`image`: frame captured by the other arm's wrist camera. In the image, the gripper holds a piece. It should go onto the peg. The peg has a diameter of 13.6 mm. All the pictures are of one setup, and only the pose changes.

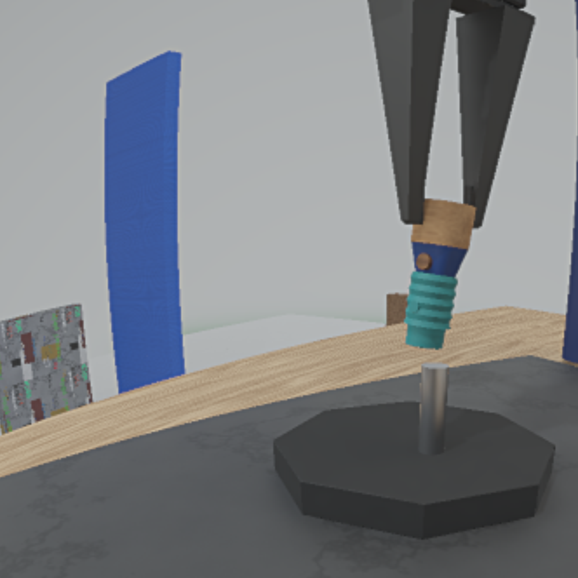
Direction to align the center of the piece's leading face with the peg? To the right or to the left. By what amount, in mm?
right, 6.1 mm

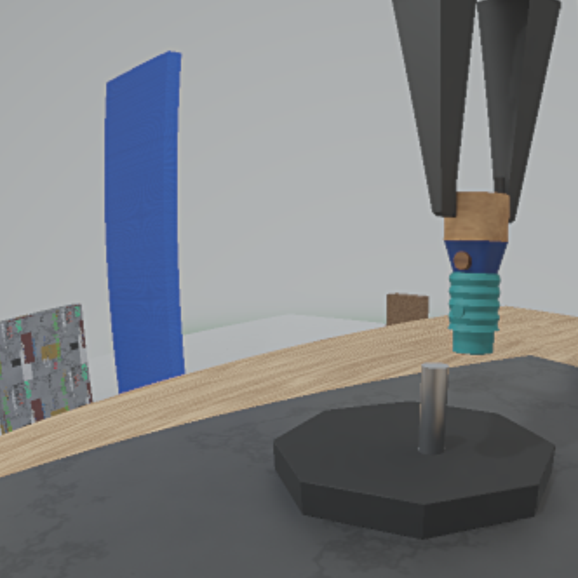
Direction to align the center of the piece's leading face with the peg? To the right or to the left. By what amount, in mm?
left, 17.4 mm

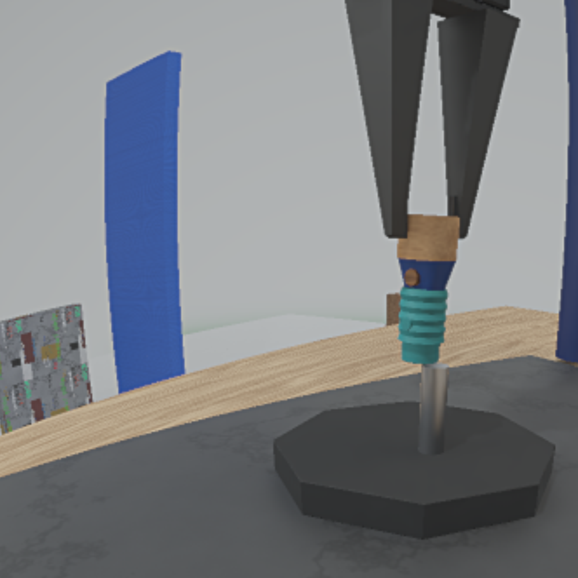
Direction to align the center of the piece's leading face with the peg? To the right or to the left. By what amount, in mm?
right, 7.8 mm

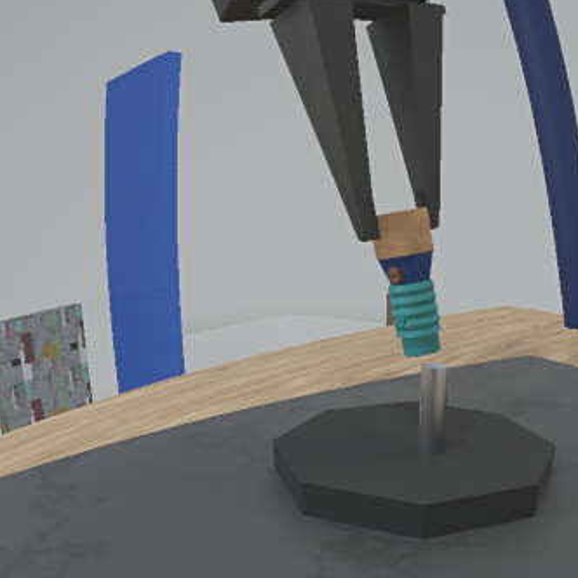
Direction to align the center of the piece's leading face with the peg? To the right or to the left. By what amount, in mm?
right, 6.7 mm

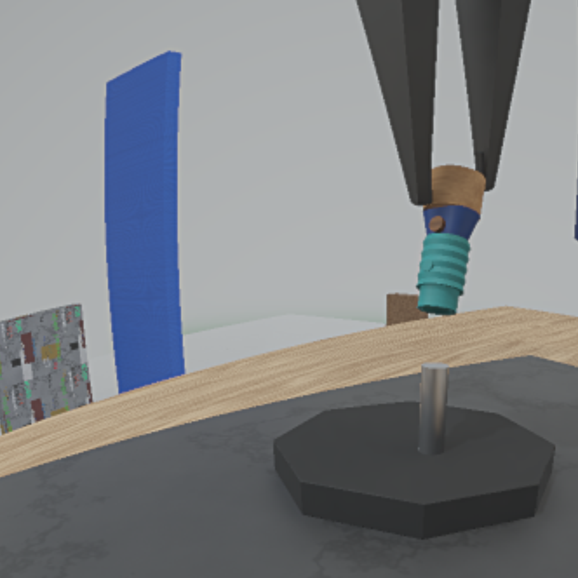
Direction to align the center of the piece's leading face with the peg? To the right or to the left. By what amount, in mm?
right, 0.6 mm

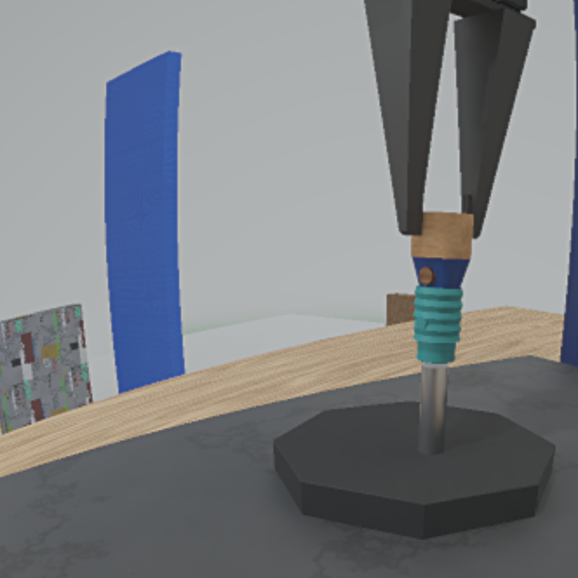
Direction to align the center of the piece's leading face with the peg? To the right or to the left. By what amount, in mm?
0.0 mm

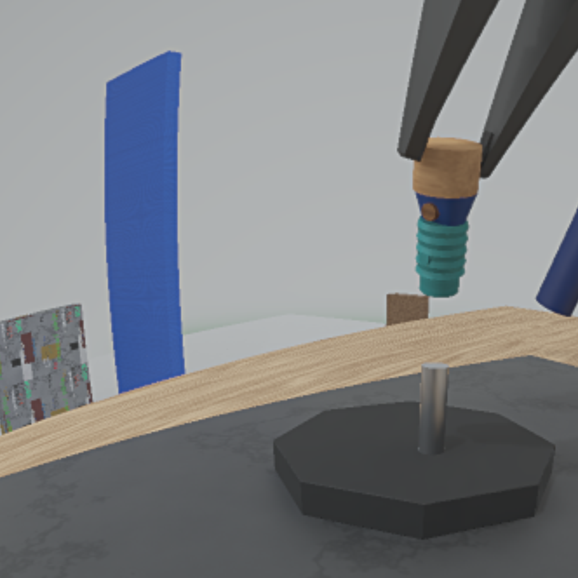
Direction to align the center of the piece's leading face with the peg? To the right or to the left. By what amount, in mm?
right, 0.1 mm
